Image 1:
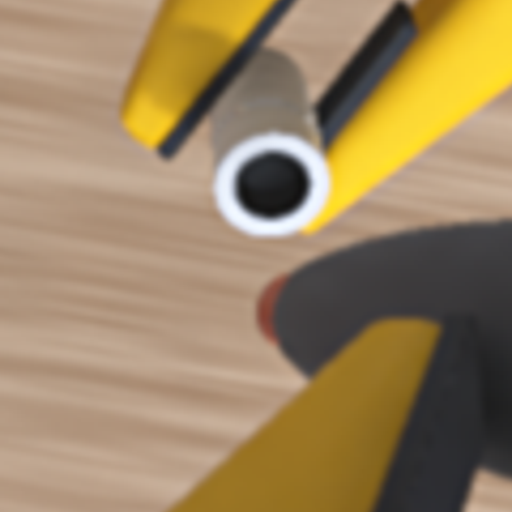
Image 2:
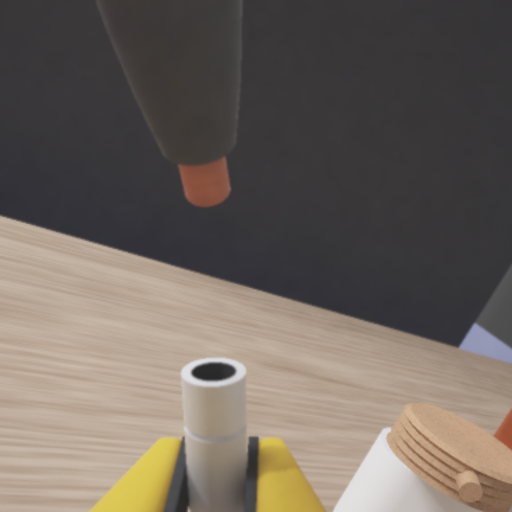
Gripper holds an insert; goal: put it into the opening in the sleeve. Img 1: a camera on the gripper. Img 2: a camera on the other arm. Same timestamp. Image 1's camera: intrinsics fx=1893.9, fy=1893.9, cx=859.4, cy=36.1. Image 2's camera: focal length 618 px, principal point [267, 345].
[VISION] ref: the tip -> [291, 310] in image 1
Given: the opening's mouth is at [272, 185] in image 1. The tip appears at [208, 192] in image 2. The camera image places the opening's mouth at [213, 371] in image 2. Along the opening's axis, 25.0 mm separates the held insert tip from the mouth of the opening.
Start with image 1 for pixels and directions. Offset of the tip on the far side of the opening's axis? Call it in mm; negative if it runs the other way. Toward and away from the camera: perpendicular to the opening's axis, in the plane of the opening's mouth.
-0.2
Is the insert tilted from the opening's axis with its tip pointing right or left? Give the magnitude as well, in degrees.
Left, 22.0 deg
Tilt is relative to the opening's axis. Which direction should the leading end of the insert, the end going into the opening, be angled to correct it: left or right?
right
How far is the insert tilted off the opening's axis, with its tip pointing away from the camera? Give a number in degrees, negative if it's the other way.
17.4
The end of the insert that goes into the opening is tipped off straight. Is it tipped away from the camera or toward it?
away
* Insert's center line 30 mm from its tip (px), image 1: [490, 340]
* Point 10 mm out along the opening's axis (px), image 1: [279, 231]
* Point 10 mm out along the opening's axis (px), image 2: [211, 305]
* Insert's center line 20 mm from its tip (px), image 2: [176, 30]
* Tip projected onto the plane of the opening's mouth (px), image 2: [214, 371]
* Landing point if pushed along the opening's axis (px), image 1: [271, 183]
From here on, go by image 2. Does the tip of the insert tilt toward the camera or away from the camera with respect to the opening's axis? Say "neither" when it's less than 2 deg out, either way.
Away
